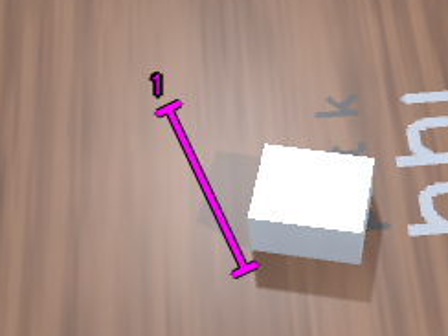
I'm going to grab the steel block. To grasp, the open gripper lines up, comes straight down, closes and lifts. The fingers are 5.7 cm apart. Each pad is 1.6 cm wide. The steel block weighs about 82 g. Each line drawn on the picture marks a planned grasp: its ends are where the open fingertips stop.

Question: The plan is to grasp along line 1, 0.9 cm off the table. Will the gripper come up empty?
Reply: Yes
